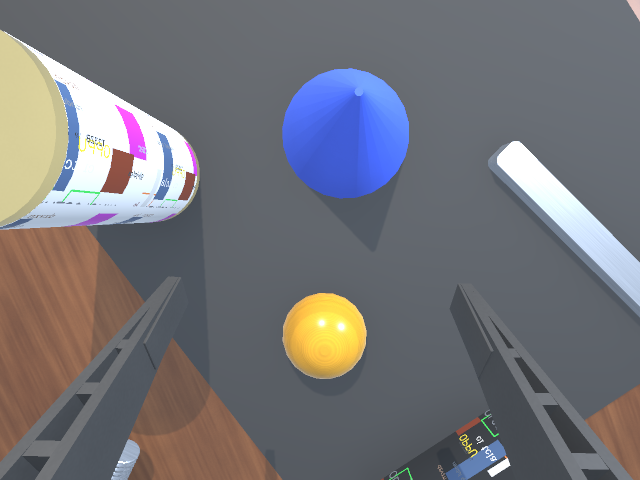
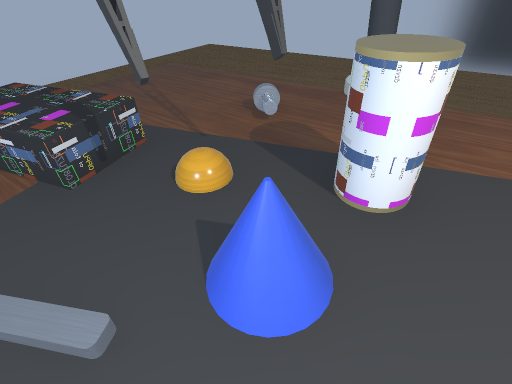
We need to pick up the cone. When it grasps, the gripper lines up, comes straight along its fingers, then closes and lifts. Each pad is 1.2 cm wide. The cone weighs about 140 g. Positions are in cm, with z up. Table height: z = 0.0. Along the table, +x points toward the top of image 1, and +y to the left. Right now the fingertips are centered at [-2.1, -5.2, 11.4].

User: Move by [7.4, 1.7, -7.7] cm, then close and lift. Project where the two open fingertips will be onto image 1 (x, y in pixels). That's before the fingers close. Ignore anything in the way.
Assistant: [207, 127] and [372, 131]

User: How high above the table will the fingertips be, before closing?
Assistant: 3.7 cm

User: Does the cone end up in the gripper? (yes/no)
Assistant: no

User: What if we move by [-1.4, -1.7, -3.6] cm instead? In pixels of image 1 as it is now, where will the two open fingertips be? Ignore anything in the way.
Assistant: [257, 303] and [459, 307]

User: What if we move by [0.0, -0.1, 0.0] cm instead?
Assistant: [187, 290] and [455, 296]
